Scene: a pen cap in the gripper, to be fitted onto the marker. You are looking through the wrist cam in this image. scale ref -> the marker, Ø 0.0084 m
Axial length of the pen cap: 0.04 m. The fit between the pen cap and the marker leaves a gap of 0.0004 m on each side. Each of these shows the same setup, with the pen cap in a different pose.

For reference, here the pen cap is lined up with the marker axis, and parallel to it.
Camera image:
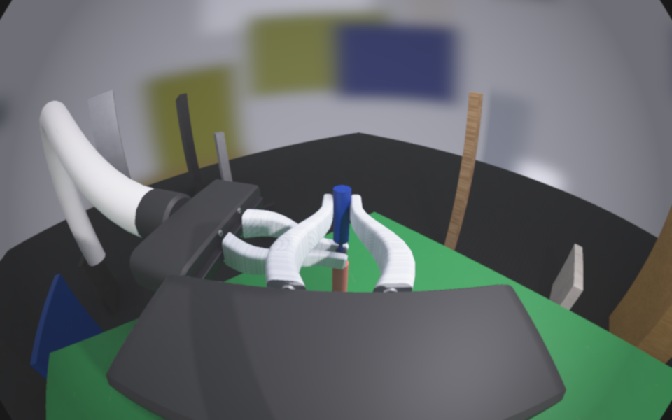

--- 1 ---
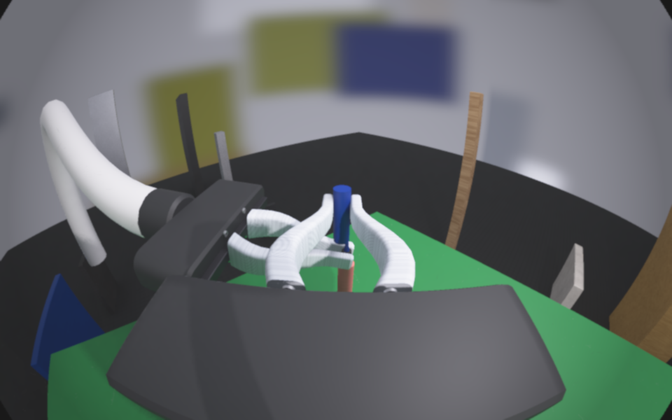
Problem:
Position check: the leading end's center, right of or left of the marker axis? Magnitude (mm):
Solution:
4 mm left
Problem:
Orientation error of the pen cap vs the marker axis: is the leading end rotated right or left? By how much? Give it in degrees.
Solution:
1 degree right
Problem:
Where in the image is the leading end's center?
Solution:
[341, 240]
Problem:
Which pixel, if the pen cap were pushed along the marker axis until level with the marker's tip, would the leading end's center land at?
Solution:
[341, 242]

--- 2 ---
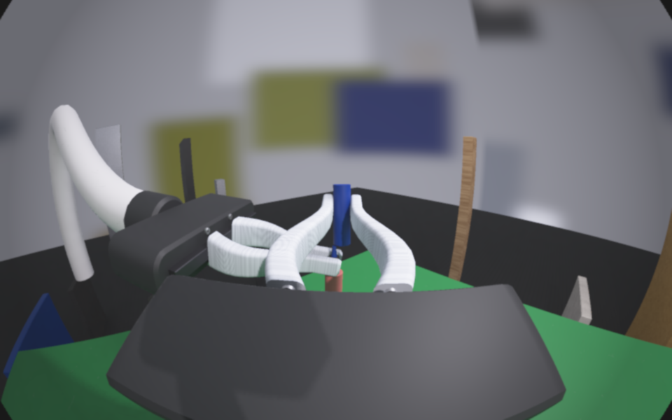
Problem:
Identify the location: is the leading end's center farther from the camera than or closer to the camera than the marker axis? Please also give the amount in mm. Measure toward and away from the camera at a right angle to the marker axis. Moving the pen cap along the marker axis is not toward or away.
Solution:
3 mm farther
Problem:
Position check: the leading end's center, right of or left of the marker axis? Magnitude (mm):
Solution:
5 mm right
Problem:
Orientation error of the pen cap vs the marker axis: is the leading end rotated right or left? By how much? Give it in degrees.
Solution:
2 degrees right
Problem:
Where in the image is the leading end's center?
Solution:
[341, 243]
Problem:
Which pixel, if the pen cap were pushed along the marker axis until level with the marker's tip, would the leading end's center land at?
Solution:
[341, 244]

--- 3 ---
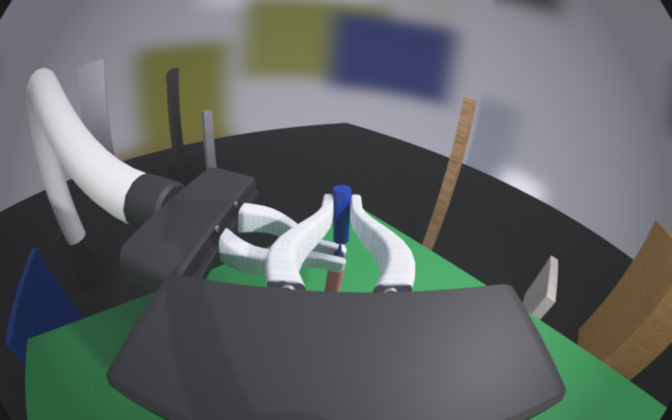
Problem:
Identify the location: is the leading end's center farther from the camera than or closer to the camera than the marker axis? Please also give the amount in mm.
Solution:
2 mm farther
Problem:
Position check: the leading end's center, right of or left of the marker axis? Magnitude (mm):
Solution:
0 mm
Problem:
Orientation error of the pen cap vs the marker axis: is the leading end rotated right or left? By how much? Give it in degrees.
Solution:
7 degrees right
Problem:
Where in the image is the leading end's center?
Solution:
[340, 240]
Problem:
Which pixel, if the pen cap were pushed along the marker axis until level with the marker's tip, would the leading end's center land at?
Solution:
[340, 243]

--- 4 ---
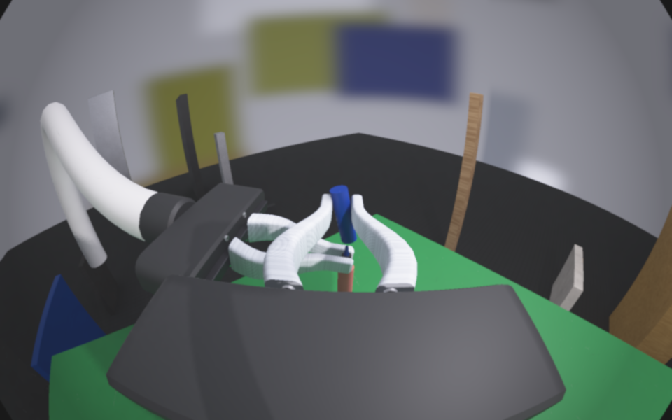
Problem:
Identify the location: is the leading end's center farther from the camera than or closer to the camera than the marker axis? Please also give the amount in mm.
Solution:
1 mm farther
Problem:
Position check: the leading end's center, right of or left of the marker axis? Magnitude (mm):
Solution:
1 mm right
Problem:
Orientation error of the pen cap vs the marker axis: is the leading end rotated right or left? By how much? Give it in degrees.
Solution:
12 degrees right
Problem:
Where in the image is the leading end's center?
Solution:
[349, 239]
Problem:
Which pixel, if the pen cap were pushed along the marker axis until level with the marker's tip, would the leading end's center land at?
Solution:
[348, 245]

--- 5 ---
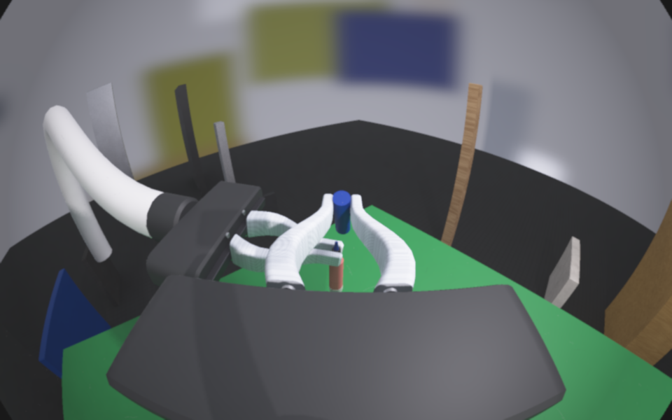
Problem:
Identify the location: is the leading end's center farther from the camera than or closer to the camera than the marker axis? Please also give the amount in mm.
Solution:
0 mm
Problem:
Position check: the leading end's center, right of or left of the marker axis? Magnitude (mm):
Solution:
5 mm right
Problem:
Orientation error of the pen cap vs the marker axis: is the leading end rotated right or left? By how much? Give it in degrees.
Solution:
3 degrees right
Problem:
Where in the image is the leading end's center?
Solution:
[342, 228]
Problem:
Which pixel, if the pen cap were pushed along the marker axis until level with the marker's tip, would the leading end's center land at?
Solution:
[342, 242]

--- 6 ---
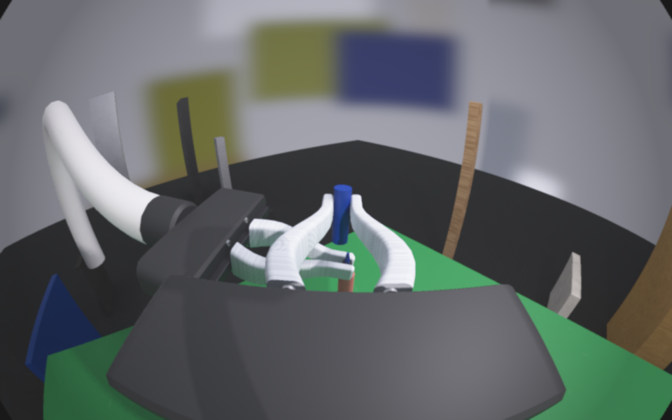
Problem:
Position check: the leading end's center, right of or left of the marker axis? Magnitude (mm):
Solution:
7 mm left
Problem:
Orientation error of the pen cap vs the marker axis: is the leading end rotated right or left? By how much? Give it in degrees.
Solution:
1 degree left
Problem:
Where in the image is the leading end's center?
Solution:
[339, 241]
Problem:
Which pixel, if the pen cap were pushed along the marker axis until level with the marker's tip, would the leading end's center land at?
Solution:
[339, 253]

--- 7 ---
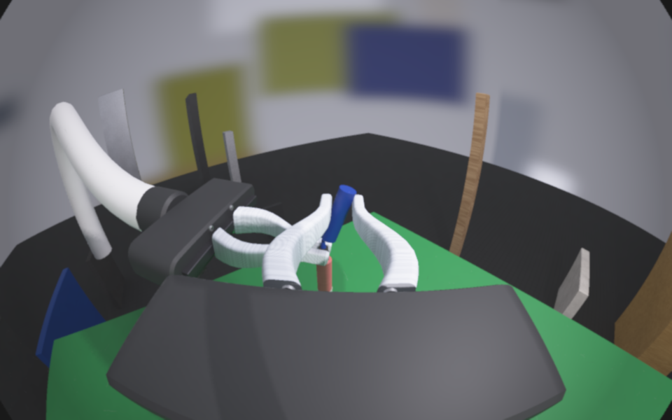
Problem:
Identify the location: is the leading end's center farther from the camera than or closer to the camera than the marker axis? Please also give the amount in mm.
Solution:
7 mm closer
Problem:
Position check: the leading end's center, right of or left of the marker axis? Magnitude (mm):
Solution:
4 mm right
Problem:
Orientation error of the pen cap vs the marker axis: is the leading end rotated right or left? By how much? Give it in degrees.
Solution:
19 degrees left
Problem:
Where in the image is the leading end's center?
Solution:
[328, 238]
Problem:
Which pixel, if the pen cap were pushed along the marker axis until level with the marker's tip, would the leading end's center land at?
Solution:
[328, 244]
